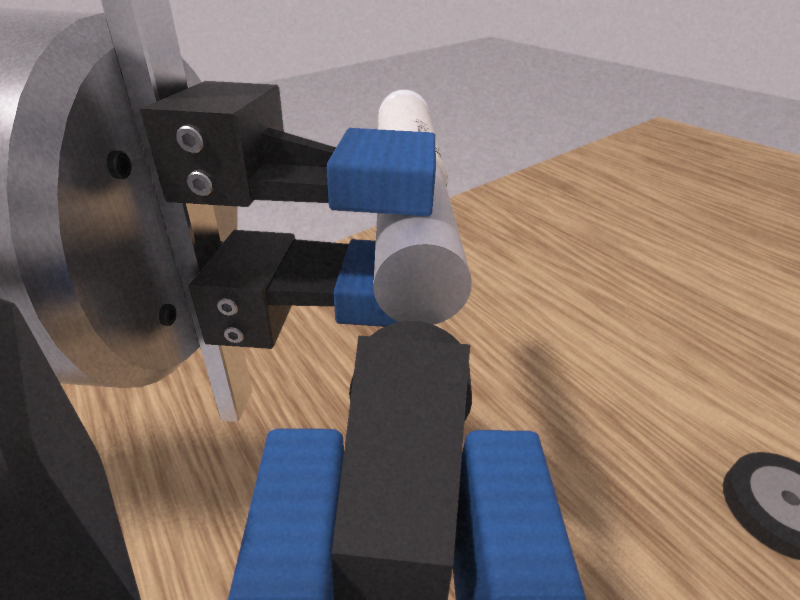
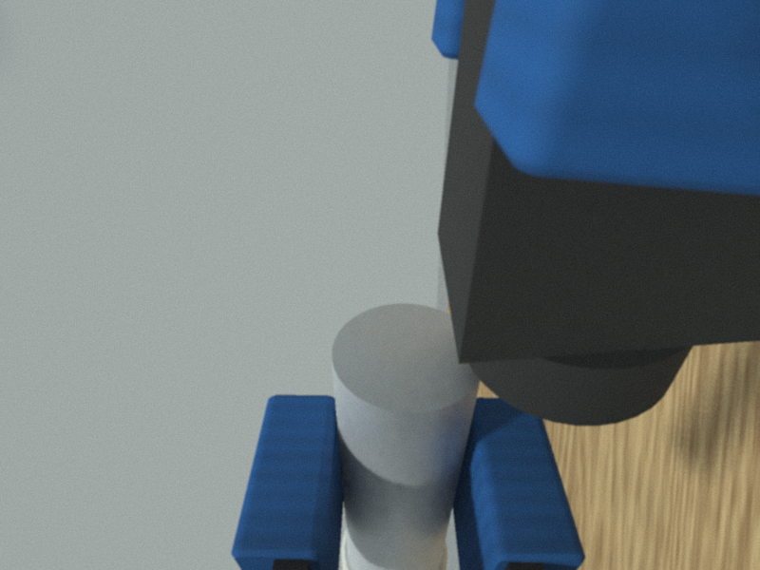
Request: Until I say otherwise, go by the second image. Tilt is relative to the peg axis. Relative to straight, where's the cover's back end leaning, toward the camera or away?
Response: It's leaning toward the camera.

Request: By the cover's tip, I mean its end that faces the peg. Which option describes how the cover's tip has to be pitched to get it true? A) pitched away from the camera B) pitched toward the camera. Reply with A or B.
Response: B

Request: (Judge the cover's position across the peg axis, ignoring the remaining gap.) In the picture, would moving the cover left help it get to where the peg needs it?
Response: Yes

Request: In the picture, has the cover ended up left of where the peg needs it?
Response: No

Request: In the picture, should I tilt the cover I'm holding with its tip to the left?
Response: Yes

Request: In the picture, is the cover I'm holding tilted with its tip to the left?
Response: No

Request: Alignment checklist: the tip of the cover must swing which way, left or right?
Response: left
